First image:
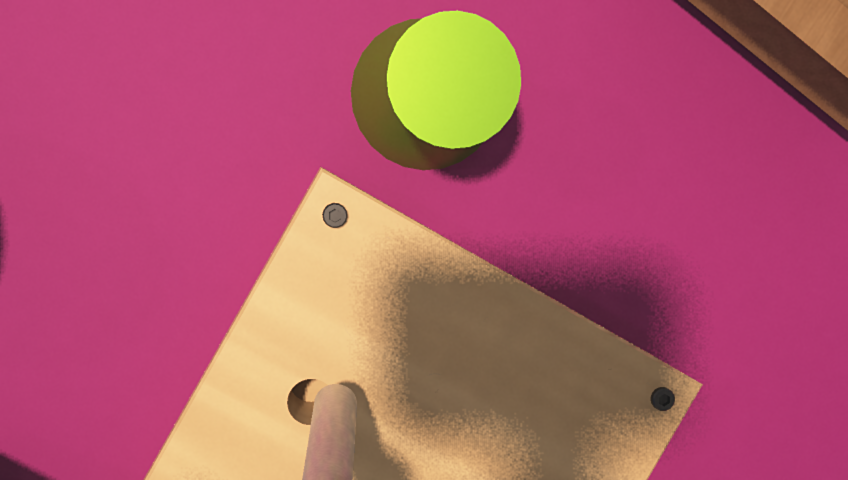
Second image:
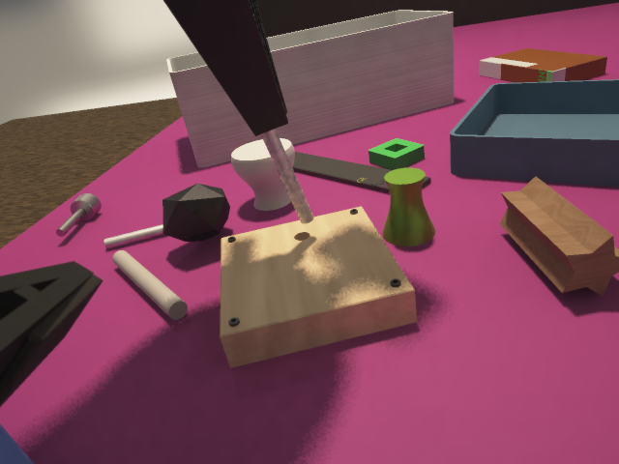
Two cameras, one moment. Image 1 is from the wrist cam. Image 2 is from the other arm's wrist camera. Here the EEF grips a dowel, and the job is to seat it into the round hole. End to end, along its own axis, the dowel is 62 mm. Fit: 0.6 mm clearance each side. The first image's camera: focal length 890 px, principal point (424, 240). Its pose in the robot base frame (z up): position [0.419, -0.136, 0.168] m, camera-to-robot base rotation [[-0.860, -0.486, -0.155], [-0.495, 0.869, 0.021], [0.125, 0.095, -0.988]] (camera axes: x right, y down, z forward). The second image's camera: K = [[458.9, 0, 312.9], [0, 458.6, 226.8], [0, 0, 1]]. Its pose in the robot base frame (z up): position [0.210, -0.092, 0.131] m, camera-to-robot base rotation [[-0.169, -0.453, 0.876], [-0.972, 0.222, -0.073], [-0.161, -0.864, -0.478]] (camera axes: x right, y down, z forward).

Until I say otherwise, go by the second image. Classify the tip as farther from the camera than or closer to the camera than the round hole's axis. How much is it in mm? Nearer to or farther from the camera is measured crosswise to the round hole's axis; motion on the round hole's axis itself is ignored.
closer, 1.9 mm

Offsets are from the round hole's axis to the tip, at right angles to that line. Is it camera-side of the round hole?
Yes.

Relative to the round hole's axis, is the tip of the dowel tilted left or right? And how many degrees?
right, 12°

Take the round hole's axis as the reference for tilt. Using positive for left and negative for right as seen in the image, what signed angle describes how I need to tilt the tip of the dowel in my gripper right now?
12°

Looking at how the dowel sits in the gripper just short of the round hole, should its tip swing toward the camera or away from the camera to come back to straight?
Its tip should swing 2° toward the camera.

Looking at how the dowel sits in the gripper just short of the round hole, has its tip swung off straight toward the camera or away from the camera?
Its tip has swung 2° away from the camera.
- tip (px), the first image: (335, 403)
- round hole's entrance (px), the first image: (311, 402)
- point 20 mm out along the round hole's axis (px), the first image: (311, 441)
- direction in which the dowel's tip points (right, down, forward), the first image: [-0.05, -0.28, 0.96]
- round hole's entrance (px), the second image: (302, 236)
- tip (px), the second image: (307, 219)
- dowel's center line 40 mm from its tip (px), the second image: (273, 143)
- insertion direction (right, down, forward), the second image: [0.16, 0.86, 0.48]
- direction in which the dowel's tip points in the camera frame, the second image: [0.35, 0.79, 0.51]
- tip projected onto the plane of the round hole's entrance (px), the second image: (310, 236)
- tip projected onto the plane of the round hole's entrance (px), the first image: (334, 387)

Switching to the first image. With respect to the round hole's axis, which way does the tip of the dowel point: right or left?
right

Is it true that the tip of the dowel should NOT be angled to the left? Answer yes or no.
no

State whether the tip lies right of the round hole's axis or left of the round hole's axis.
right

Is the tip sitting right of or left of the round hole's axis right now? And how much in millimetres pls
right, 3.8 mm
